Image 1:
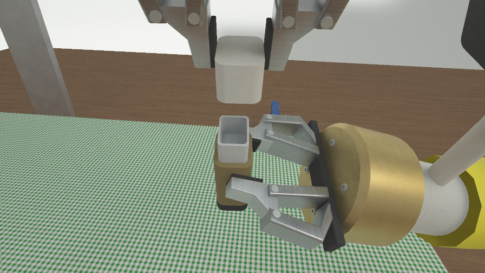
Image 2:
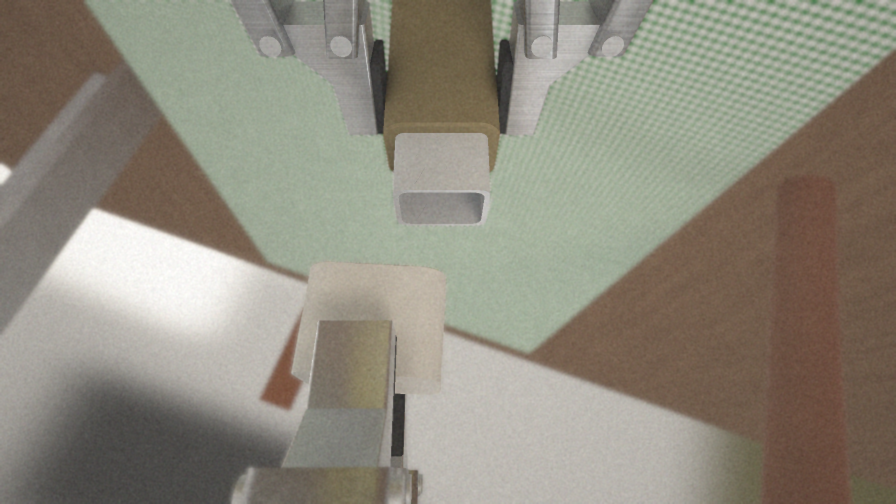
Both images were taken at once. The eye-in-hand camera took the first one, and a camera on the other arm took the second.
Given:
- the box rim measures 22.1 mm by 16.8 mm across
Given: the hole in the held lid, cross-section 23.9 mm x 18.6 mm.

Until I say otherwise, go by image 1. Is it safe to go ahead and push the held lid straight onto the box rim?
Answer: Not yet. Swing the held lid's rear end 3° nearer to the camera, pivoting on its leading end. Shift the held lid 2.4 mm to the left and 12.8 mm nearer to the camera. Then push it straight on.

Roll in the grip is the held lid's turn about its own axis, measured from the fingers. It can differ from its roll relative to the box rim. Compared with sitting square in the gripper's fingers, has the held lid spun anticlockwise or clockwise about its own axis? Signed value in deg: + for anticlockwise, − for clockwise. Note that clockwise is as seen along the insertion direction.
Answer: 0

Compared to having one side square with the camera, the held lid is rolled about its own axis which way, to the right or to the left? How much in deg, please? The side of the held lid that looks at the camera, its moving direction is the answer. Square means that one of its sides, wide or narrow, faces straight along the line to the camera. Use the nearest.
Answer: 0°

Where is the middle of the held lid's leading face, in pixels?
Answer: (239, 87)

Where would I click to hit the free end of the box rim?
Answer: (233, 129)

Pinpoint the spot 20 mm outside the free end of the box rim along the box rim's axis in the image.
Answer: (234, 102)

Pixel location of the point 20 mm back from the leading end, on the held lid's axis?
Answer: (240, 52)

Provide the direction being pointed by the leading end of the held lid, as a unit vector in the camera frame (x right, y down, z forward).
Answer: [-0.02, 0.69, 0.73]

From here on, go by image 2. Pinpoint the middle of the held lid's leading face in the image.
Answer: (381, 283)

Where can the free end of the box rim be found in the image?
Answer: (441, 209)

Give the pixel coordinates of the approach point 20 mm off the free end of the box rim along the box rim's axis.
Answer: (441, 288)

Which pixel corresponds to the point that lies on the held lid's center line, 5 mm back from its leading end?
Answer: (379, 305)

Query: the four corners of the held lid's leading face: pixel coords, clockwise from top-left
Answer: (304, 259), (446, 266), (445, 302), (329, 296)

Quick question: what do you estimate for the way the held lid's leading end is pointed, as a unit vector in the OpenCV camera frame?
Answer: [0.06, -0.91, 0.41]

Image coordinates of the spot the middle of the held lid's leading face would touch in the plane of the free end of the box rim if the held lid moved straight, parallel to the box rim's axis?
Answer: (386, 204)

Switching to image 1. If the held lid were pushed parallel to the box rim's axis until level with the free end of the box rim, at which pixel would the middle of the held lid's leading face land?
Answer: (238, 113)
